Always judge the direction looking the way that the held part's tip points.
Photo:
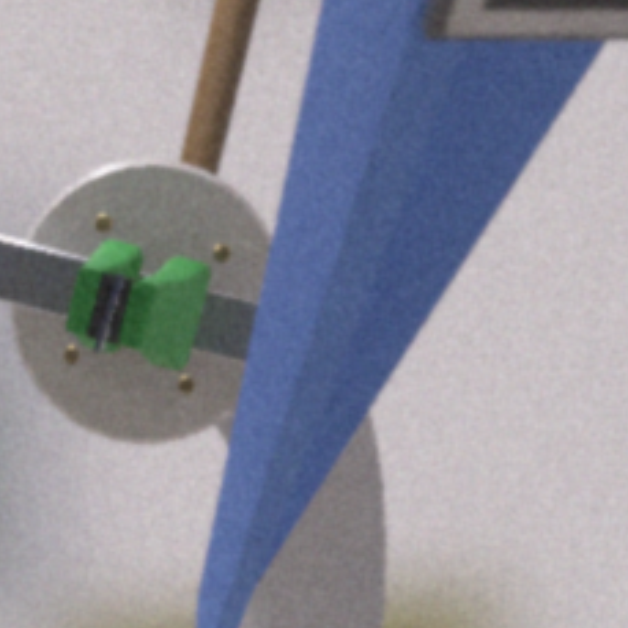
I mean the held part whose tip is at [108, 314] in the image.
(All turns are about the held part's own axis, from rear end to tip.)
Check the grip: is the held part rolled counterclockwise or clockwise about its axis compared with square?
Counterclockwise
